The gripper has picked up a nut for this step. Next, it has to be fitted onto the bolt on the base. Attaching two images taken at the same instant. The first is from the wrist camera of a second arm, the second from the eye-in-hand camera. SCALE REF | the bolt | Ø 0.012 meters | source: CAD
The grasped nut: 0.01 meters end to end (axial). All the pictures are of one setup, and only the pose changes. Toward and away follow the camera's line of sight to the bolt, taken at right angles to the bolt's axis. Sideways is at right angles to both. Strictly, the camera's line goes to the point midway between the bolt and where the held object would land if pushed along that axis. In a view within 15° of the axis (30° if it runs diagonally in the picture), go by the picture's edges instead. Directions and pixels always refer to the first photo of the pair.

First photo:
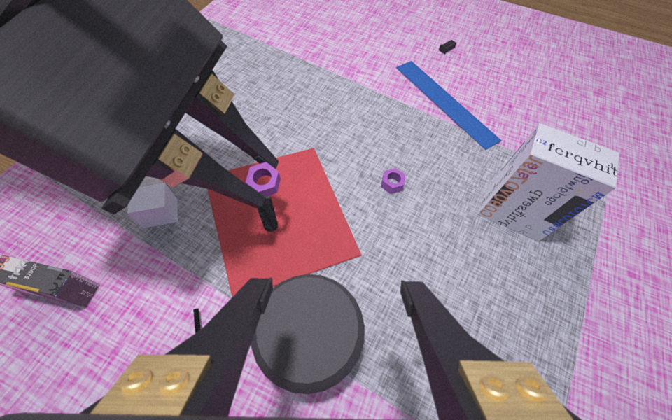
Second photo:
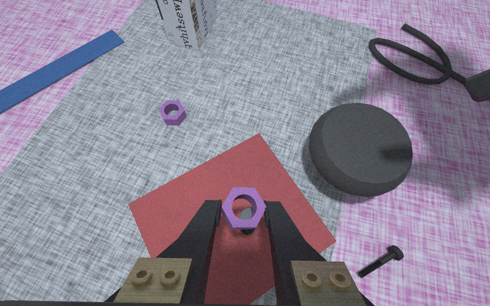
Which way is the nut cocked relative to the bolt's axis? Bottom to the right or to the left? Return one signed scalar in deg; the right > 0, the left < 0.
5
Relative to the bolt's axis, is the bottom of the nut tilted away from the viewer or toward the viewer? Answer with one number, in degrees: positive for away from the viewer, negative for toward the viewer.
7
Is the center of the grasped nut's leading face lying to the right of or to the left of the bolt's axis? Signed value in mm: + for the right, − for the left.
4.5
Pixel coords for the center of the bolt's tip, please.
(261, 196)
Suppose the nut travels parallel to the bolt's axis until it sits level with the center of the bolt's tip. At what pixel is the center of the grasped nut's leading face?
(267, 190)
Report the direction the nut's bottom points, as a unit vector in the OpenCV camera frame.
[-0.01, 0.35, 0.94]

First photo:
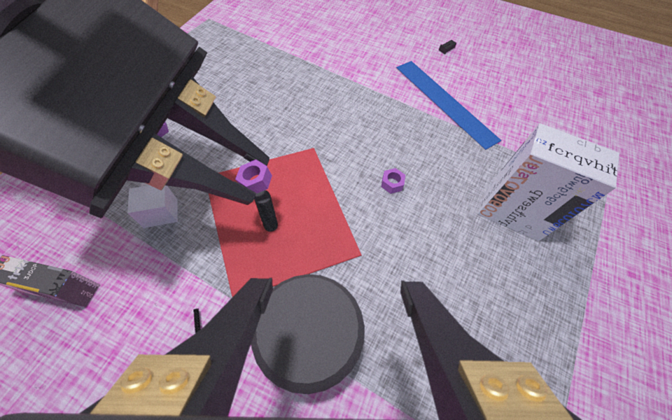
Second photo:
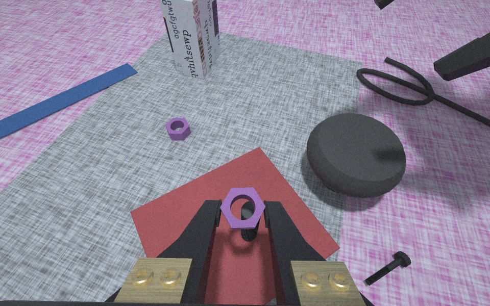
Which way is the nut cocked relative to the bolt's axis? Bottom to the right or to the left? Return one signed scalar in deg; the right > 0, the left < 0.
11
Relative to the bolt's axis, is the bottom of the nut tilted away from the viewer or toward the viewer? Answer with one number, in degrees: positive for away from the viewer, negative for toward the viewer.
-6
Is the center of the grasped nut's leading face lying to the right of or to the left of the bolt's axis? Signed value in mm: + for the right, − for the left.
-0.3
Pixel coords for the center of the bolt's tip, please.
(261, 196)
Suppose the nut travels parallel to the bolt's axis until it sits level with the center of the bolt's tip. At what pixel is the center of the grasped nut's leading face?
(259, 189)
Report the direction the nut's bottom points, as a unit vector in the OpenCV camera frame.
[0.16, 0.50, 0.85]

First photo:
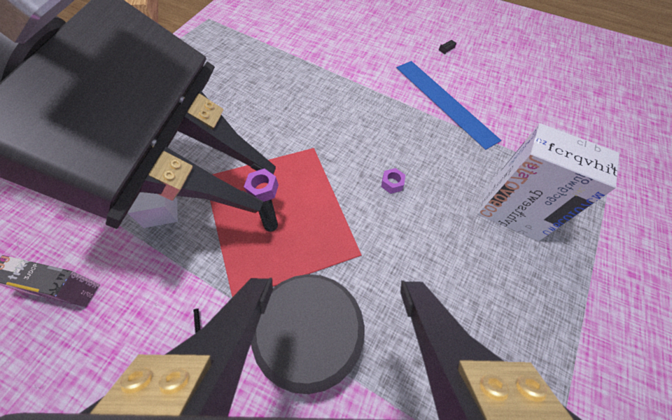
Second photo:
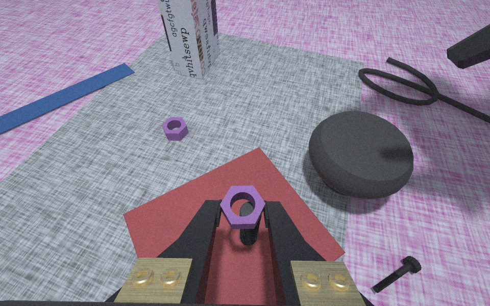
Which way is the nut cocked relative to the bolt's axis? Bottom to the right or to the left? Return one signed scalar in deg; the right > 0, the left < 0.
4
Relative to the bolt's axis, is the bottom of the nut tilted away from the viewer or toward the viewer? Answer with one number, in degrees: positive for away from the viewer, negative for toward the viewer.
-3
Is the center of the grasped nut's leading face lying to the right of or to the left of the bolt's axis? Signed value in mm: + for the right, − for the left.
2.2
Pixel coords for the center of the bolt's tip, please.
(261, 196)
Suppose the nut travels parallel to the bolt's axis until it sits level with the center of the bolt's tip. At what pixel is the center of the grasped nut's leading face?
(263, 190)
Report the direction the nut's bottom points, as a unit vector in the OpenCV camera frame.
[0.03, 0.50, 0.87]

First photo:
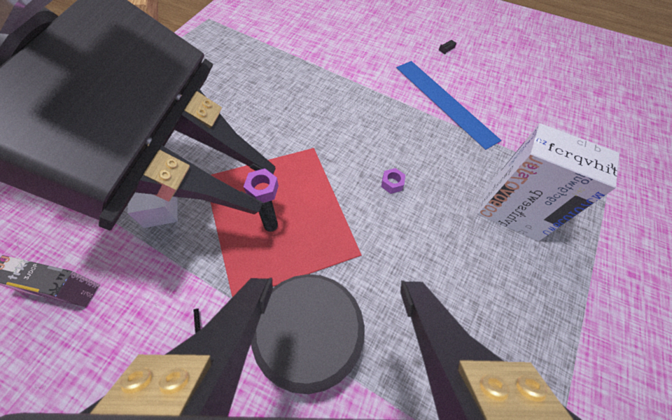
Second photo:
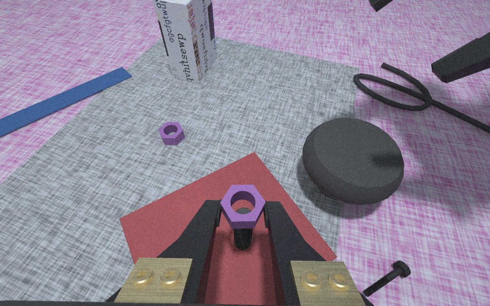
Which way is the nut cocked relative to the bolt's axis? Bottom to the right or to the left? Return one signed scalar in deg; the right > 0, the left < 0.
0
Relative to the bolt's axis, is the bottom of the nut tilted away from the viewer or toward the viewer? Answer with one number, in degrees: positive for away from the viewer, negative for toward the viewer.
1
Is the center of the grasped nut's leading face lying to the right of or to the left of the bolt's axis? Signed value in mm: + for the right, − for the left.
1.6
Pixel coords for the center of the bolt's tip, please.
(261, 196)
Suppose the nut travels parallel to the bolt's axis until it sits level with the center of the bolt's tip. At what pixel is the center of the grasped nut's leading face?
(264, 195)
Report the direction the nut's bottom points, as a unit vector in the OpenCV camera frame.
[-0.06, 0.47, 0.88]

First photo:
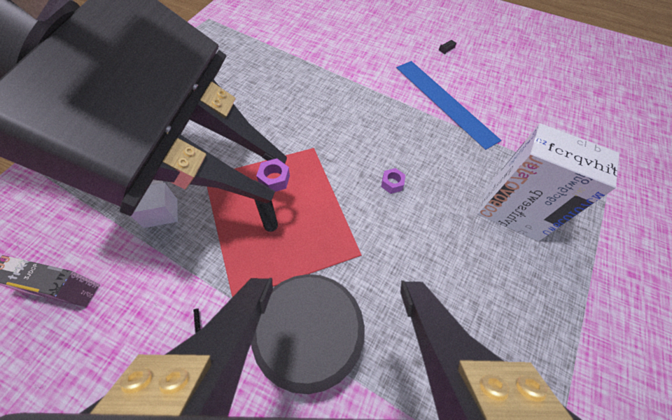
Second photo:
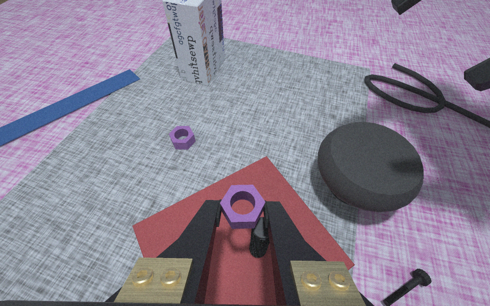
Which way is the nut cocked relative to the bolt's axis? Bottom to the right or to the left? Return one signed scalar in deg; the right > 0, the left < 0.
0
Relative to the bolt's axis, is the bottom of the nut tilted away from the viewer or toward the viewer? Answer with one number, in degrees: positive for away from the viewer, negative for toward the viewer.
0
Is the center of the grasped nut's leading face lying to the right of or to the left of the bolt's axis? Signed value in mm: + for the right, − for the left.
11.2
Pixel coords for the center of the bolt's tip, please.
(261, 196)
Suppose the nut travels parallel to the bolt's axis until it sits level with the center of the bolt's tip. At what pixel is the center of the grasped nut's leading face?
(275, 185)
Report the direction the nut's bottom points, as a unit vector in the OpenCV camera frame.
[-0.05, 0.48, 0.87]
